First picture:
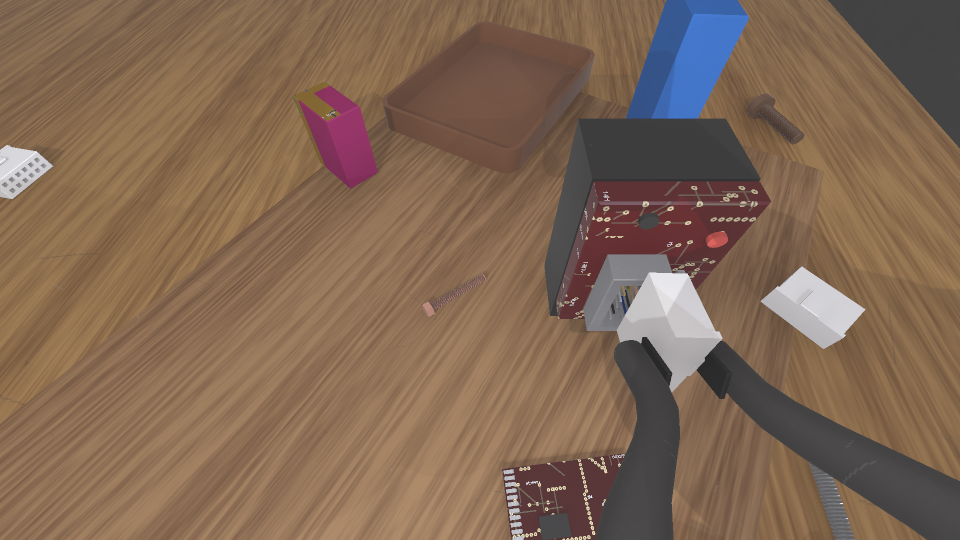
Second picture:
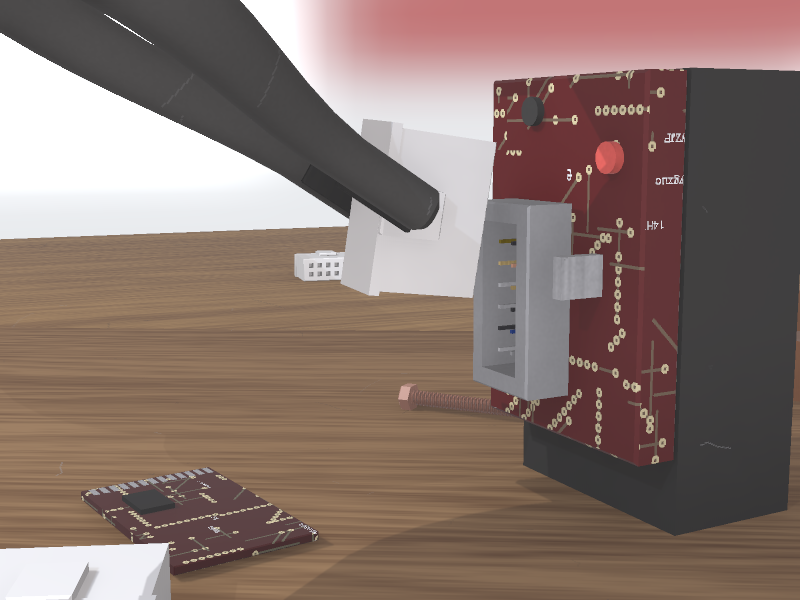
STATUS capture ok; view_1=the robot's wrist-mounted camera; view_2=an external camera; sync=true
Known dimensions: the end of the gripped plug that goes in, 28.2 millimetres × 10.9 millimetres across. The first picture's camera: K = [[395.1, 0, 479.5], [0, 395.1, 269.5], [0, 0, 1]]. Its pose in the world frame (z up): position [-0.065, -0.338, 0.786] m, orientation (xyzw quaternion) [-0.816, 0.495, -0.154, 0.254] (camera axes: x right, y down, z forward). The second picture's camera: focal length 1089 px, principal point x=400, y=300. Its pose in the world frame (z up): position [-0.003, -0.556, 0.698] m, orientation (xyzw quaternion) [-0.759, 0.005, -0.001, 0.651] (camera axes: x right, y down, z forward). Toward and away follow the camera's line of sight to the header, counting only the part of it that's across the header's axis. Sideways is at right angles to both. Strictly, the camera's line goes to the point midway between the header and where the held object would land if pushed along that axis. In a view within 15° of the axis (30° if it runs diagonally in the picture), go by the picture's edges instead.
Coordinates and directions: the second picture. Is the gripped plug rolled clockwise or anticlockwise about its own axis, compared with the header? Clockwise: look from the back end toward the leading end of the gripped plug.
clockwise

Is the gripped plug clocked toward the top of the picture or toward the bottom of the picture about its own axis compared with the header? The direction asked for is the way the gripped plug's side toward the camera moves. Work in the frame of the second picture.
down

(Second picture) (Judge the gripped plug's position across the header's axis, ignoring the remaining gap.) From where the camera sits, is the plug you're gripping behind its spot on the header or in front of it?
In front

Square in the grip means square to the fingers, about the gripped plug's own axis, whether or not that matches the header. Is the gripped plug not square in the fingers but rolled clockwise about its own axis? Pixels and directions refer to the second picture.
yes

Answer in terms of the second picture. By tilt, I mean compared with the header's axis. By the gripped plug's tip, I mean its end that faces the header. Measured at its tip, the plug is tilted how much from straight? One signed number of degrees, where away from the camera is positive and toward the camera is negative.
+2°
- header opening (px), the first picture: x=626, y=308
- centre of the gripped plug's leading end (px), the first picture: x=648, y=303
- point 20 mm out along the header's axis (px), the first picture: x=639, y=364
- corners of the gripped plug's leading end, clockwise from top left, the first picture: x=648, y=271, x=687, y=272, x=649, y=330, x=616, y=329
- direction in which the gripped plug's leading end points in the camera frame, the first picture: [-0.01, -0.74, 0.67]
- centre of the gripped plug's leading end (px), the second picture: x=469, y=217
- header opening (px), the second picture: x=498, y=297
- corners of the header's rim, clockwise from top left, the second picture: x=483, y=220, x=516, y=224, x=514, y=378, x=481, y=366
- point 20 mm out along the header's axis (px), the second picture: x=405, y=306
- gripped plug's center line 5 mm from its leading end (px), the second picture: x=446, y=214
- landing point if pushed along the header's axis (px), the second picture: x=501, y=215
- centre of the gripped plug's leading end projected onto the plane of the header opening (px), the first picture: x=643, y=284

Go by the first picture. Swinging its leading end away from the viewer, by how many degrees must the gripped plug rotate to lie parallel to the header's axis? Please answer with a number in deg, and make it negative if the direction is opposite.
-7

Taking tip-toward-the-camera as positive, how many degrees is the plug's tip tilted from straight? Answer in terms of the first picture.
-7 degrees

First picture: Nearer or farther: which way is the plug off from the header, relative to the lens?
Nearer

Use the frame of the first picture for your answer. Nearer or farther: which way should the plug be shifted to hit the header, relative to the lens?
Farther

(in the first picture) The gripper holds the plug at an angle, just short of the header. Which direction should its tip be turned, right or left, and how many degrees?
Right, 4 degrees
